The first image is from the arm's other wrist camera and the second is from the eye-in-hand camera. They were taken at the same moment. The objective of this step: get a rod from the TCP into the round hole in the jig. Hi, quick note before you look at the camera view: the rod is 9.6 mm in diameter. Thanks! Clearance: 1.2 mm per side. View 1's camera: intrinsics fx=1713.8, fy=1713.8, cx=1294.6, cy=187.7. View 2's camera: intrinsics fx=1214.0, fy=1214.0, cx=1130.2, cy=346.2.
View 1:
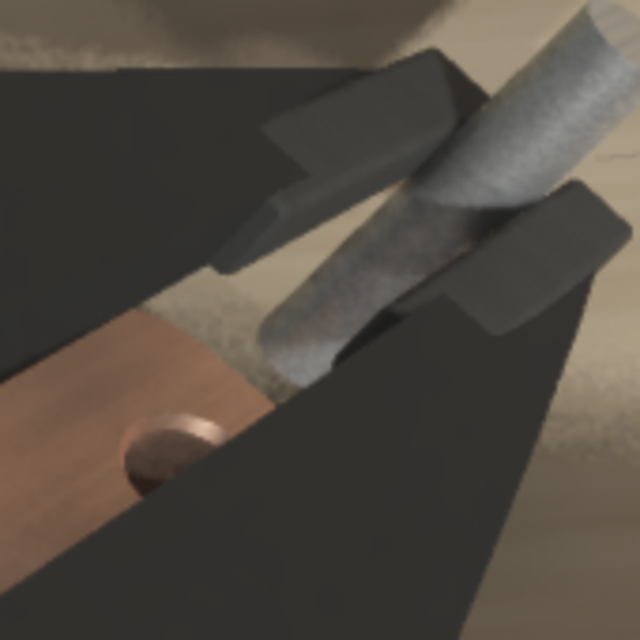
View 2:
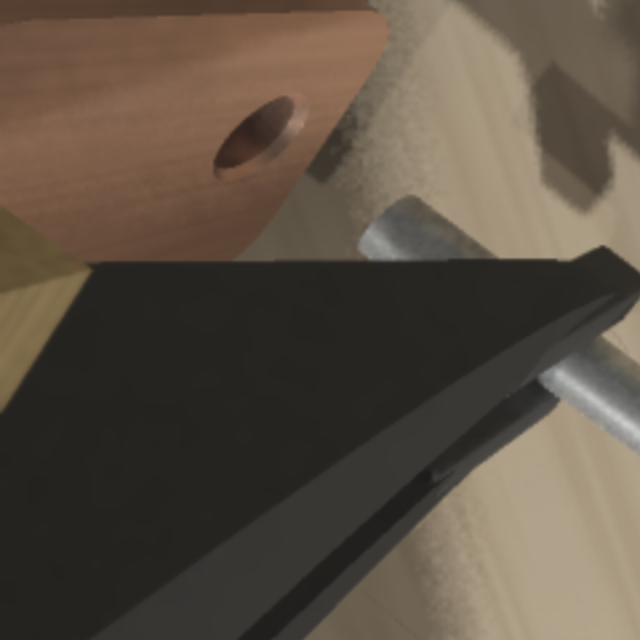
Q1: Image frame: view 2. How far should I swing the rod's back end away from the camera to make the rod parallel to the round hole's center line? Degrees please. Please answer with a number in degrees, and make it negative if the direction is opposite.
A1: -2
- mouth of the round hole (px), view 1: (195, 470)
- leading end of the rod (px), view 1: (305, 352)
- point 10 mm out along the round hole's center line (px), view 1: (258, 406)
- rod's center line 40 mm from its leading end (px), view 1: (589, 78)
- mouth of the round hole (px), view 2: (262, 137)
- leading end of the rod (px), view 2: (387, 222)
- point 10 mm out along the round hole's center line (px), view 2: (332, 190)
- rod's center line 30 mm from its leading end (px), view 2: (585, 369)
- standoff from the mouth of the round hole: 17.1 mm
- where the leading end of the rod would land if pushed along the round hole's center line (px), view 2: (269, 134)
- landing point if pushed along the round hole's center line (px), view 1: (196, 463)
